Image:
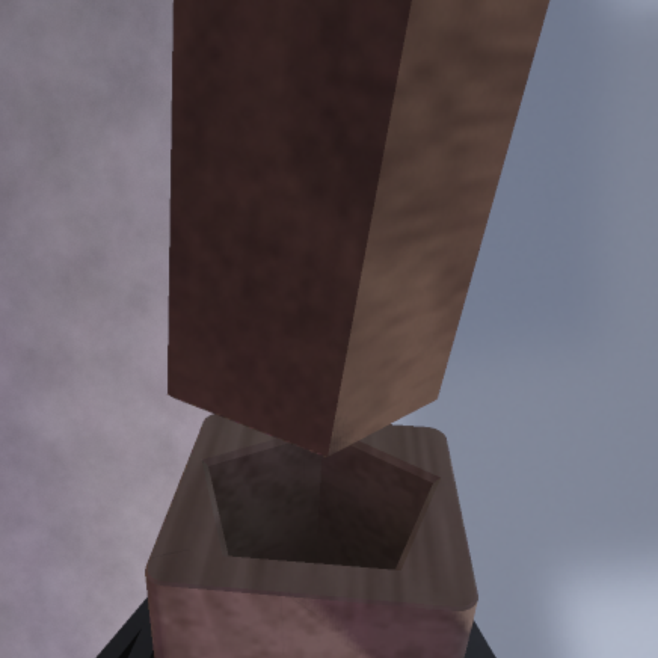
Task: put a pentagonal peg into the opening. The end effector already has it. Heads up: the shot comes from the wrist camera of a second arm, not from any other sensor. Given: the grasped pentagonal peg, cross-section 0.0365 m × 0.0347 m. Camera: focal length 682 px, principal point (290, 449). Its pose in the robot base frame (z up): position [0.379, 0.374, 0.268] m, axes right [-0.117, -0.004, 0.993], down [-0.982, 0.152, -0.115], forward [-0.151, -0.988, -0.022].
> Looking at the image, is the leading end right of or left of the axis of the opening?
left
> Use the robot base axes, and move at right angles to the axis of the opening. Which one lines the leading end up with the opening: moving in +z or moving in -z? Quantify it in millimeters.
+z, 4.0 mm
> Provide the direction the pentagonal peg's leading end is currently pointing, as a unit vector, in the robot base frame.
[-0.87, -0.44, -0.22]
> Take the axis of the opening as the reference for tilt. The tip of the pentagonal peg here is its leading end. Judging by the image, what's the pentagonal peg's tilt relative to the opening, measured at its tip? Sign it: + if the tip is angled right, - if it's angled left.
-5°
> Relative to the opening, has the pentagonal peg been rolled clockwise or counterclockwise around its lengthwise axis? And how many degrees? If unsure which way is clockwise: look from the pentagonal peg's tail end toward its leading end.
clockwise, 22 deg
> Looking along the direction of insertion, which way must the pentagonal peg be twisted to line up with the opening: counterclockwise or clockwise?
counterclockwise
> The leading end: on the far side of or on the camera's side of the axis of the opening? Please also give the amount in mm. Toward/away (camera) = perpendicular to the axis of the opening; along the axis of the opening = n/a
camera's side, 4.6 mm
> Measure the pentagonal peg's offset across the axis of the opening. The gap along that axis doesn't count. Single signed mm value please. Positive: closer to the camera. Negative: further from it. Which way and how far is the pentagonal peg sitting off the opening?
4.6
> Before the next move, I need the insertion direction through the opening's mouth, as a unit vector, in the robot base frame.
[-0.91, -0.40, -0.14]
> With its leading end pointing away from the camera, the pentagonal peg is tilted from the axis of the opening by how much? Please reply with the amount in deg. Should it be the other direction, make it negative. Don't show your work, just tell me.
3
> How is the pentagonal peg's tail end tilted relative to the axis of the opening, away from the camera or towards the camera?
towards
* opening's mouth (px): (317, 491)
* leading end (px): (299, 379)
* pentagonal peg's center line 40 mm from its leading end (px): (346, 51)
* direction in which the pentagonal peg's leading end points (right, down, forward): [-0.12, 0.81, 0.57]
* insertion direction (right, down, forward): [-0.03, 0.84, 0.53]
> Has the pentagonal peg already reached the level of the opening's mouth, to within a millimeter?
no
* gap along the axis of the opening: 22.3 mm
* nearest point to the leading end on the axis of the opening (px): (325, 366)
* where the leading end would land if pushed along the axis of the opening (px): (294, 507)
